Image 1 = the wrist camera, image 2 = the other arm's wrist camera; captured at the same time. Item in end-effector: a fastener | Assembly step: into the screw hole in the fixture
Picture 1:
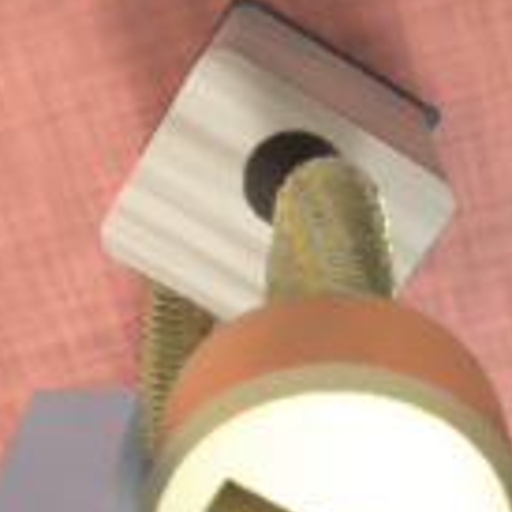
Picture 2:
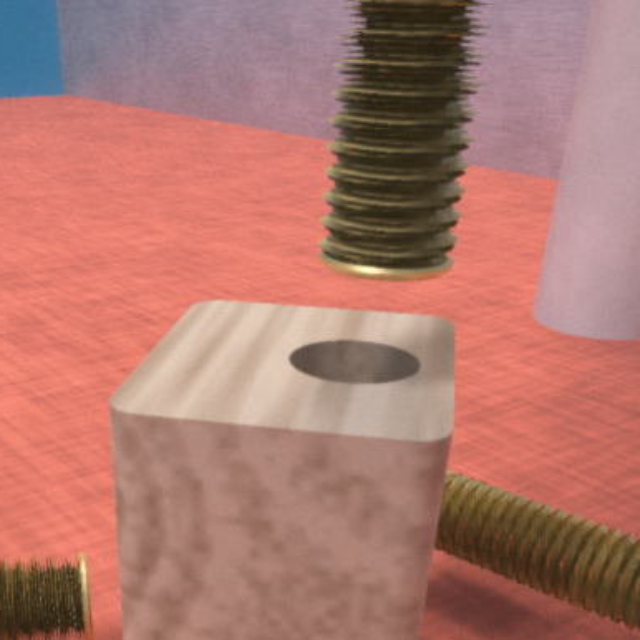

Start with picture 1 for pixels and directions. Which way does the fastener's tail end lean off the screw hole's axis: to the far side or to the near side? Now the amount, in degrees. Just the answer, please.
1° to the near side
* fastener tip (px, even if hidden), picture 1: [329, 207]
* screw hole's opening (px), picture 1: [295, 181]
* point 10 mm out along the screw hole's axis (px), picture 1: [293, 195]
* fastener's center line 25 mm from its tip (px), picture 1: [329, 251]
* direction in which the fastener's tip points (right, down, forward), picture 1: [-0.01, -0.49, 0.87]
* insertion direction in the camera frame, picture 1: [0.00, -0.50, 0.86]
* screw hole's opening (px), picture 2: [354, 360]
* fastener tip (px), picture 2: [384, 265]
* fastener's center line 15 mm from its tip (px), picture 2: [398, 151]
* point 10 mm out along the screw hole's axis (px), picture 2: [360, 298]
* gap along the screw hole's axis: 0.016 m
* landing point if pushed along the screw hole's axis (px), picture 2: [372, 374]
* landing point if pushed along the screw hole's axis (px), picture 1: [329, 182]
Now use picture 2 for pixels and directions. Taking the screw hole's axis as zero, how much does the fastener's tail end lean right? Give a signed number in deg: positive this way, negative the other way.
1
